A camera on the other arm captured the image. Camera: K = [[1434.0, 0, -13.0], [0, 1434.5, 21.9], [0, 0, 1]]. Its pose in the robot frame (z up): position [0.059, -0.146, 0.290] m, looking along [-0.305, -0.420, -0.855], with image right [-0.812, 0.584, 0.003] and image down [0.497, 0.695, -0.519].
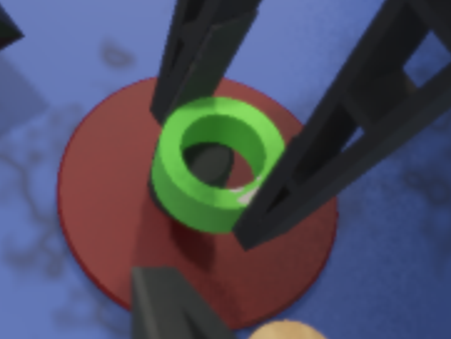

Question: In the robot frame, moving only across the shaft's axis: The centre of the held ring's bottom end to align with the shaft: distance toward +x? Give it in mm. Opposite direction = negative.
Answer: -1.7
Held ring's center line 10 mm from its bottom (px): (221, 154)
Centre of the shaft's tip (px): (195, 152)
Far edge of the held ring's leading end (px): (227, 128)
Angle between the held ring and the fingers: 8.2°
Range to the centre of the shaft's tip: 30.3 cm
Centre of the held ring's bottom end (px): (212, 178)
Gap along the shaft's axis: 2.2 mm

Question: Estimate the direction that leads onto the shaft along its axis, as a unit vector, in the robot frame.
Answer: [0.00, 0.00, -1.00]
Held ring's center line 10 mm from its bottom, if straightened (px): (219, 156)
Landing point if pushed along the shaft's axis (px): (211, 182)

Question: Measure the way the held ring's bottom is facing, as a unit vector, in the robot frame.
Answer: [0.07, 0.02, -1.00]
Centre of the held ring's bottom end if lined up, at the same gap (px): (196, 147)
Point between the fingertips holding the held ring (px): (216, 170)

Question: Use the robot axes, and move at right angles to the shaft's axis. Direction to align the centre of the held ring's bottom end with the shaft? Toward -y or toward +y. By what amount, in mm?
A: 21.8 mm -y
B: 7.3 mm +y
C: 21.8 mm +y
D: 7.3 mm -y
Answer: D
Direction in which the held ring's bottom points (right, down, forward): [-0.05, 0.56, 0.83]

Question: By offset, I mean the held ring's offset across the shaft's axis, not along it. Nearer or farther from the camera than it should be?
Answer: nearer

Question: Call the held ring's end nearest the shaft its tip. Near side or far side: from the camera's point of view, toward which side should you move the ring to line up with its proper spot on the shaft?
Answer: Far side
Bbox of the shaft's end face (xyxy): [160, 121, 229, 183]
